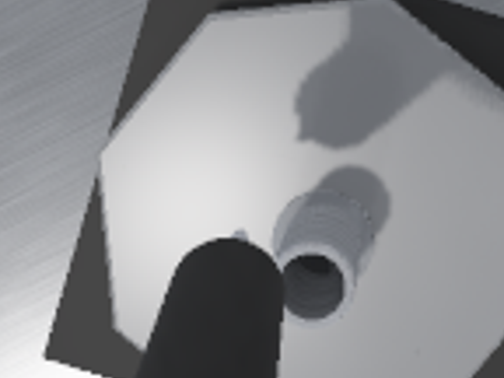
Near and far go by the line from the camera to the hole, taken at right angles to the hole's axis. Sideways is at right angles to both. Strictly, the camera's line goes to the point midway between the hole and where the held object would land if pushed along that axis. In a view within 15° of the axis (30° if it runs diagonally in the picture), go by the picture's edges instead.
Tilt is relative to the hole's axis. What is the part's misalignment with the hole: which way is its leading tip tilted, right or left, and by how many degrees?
Left, 5 degrees

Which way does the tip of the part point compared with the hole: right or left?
Left

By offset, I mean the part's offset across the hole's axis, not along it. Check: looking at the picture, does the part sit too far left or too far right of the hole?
Too far left

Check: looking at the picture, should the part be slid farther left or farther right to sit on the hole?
Farther right

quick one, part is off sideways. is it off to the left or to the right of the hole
to the left

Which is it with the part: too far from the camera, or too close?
Too close to the camera, 5 mm.
